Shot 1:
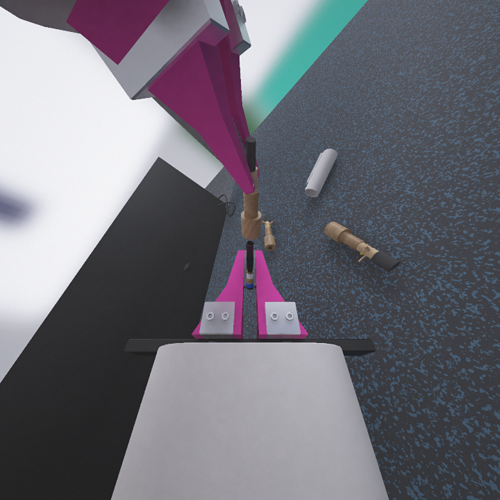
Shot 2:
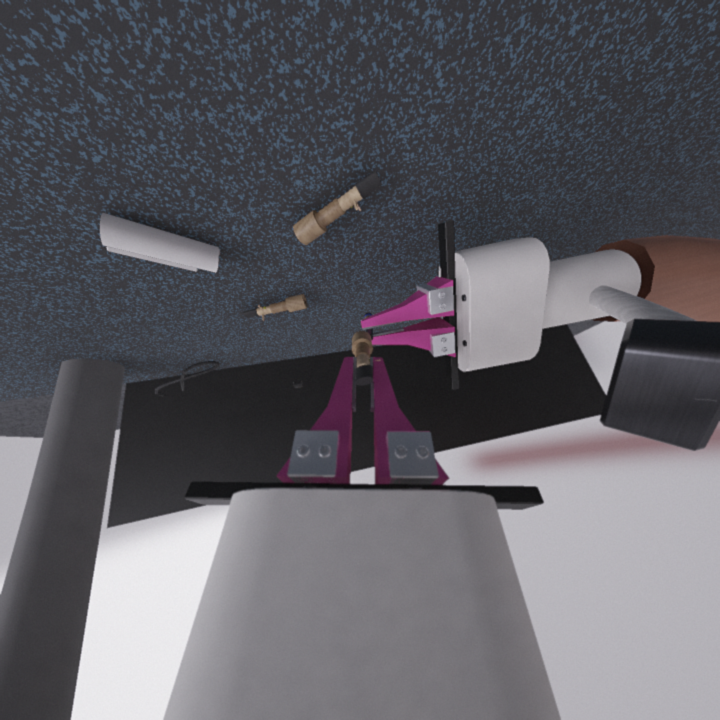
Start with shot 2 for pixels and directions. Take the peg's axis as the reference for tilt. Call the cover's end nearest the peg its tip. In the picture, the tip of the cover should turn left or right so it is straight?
right
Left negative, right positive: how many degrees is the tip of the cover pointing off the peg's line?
-1.7°
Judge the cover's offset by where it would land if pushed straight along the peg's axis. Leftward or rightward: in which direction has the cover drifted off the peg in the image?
Leftward
